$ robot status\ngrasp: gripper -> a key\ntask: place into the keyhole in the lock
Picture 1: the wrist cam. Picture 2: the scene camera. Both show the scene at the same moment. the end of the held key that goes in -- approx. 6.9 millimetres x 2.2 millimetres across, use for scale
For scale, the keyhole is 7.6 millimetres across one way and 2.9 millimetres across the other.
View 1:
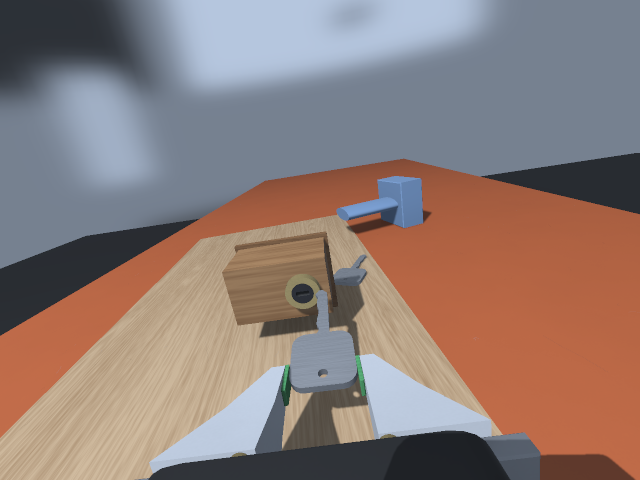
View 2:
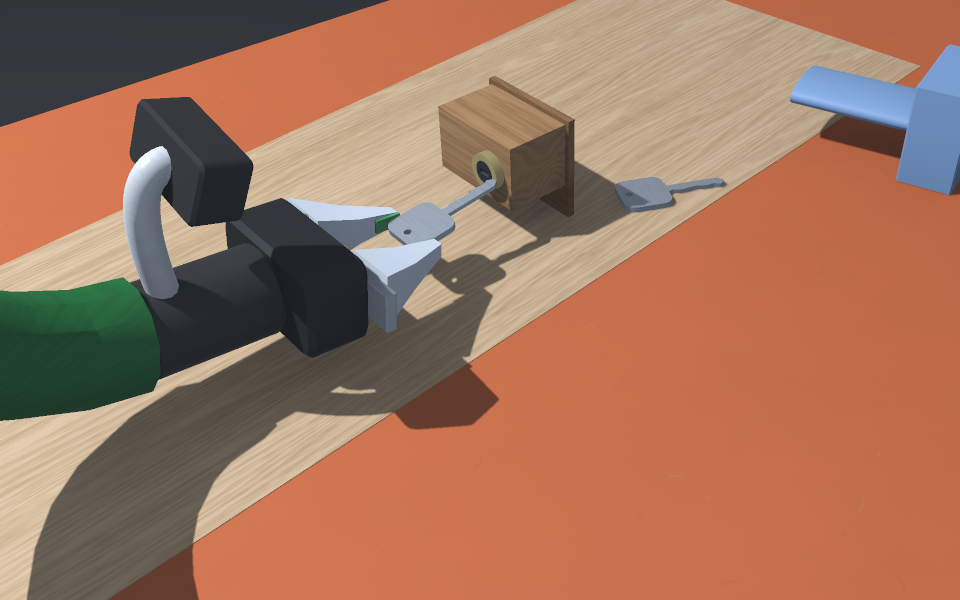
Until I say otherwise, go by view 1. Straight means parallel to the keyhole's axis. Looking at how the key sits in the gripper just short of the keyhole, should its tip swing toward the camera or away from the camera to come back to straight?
Its tip should swing 8° away from the camera.
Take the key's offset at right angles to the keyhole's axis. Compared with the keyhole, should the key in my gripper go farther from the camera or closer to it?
It should go farther from the camera.
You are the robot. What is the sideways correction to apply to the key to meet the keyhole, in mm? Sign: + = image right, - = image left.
-10.5 mm
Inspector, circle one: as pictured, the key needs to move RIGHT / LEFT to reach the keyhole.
Left
